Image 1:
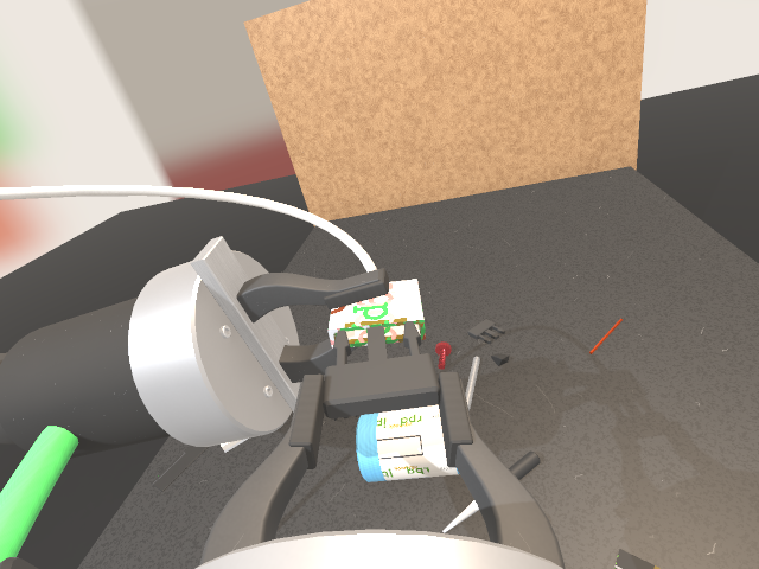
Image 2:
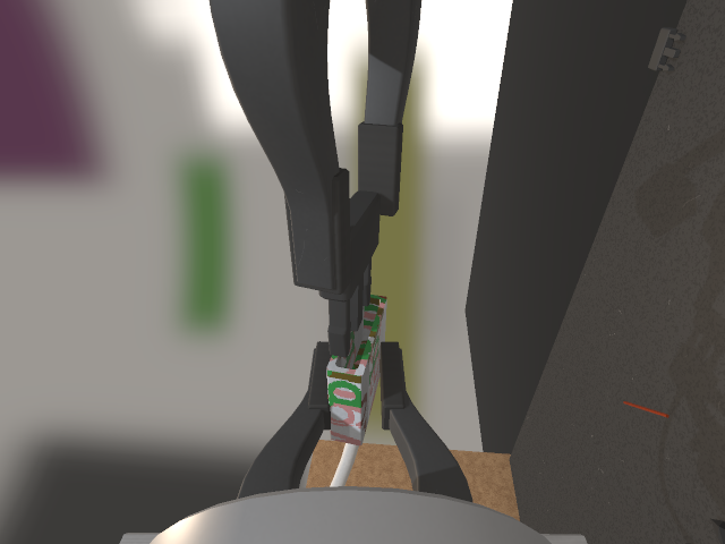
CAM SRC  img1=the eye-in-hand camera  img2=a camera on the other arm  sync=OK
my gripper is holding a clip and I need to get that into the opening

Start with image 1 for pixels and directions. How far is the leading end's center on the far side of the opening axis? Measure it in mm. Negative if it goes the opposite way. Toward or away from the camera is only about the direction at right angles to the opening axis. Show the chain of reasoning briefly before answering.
Image 1: leading end at [375, 331], opening at [377, 334]
Image 2: leading end at [351, 325], opening at [360, 328]
Let g be the gap along the axis, d the offset away from image 1's camera, and s the offset to the right in image 1
s ≈ -0.5 mm
In image 1 it looks -1.3 mm out along the axis: 0.63 g + 0.77 d = -1.3
In image 2 it looks 1.0 mm out along the axis: 0.77 g - 0.22 d + 0.6 s = 1.0
Solving: g = 1.0 mm, d = -2.5 mm
=> -2.5
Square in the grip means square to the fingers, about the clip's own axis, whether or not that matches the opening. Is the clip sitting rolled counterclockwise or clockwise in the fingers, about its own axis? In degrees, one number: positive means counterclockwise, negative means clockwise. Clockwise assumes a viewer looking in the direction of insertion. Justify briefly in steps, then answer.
Across its leading end, its midline runs from [338, 336] to [413, 326]
Square in the fingers, that would run from [337, 333] to [413, 328]
So it's rolled about 5° counterclockwise
=> 5
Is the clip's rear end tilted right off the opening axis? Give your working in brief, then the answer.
Leading end at [375, 331]
30 mm back along its center line: [381, 392]
If it were straight, that would be at [376, 393]
The difference has a component of 5.5 px right
At about 3.29 px/mm, that's 5.5 / 3.29 = 1.7 mm
Its rear end leans asin(1.7 / 30) = 3° that way, so its leading end points left
=> Yes
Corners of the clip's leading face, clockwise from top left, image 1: [337, 330], [413, 320], [414, 331], [339, 341]
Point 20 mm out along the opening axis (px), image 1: [377, 373]
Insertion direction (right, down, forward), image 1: [-0.01, -0.54, 0.84]
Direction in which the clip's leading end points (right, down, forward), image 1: [-0.06, -0.53, 0.85]
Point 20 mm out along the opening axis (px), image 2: [360, 269]
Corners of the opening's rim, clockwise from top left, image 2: [362, 296], [381, 298], [357, 370], [334, 366]
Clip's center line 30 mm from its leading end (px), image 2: [352, 228]
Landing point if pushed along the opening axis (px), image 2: [351, 327]
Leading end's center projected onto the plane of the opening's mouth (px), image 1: [375, 329]
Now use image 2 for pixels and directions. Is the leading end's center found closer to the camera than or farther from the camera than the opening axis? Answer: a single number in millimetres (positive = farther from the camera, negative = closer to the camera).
0.4
